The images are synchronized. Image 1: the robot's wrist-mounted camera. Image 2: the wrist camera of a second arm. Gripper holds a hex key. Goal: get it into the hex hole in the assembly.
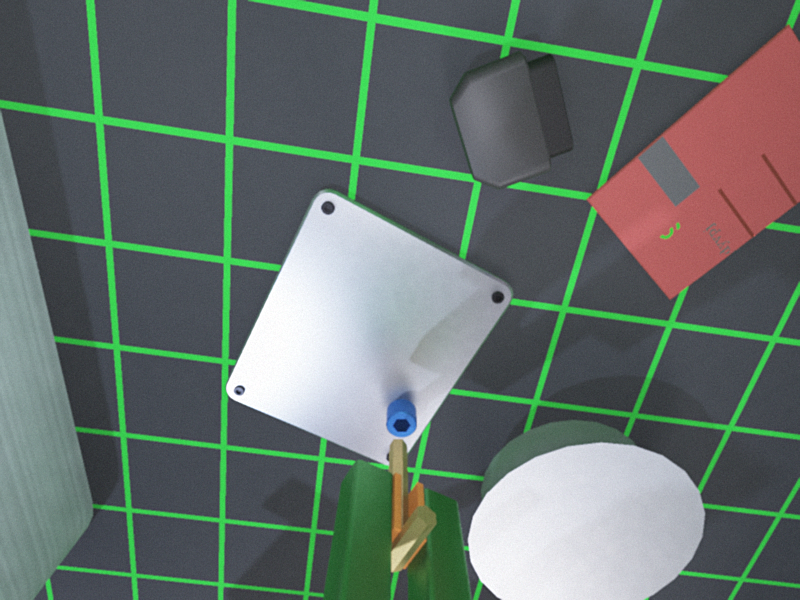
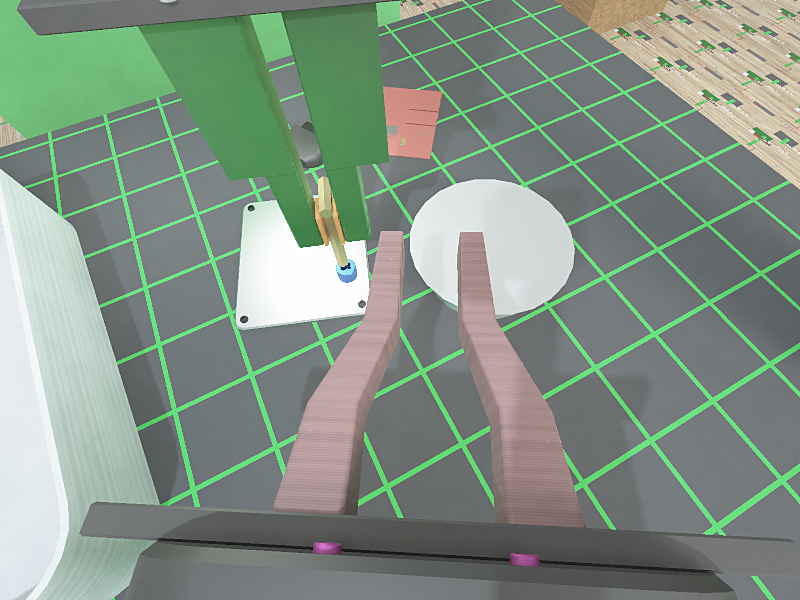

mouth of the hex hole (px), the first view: [401, 425]
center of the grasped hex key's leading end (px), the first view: [398, 444]
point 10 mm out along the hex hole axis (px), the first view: [401, 443]
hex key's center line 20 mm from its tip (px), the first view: [398, 487]
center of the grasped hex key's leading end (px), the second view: [343, 262]
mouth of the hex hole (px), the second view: [345, 266]
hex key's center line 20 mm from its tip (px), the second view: [336, 240]
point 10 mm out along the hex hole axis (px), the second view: [342, 256]
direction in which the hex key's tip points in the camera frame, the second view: [0.02, 0.45, 0.89]
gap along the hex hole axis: 8 mm
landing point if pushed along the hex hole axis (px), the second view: [345, 270]
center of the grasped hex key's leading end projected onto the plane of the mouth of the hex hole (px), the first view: [398, 430]
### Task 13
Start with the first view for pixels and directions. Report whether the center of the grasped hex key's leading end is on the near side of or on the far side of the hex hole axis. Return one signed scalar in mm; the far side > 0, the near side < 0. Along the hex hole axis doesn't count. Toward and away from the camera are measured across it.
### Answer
2
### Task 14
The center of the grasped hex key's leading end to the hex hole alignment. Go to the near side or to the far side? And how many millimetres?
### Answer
2 mm to the near side
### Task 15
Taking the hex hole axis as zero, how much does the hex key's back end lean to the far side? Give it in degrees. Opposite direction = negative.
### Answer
0
